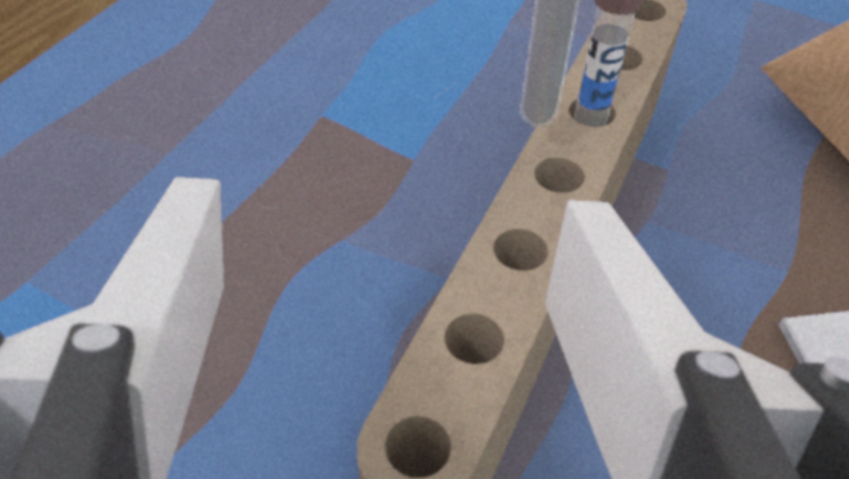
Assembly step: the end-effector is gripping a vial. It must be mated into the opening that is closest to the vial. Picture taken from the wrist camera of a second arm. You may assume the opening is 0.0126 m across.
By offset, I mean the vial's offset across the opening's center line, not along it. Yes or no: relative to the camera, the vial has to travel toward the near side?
Yes
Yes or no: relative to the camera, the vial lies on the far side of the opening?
Yes
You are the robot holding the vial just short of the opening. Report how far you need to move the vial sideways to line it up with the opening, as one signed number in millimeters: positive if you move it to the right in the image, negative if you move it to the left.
+7.5 mm
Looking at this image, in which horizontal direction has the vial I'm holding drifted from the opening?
To the left.
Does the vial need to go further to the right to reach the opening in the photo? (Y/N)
Y
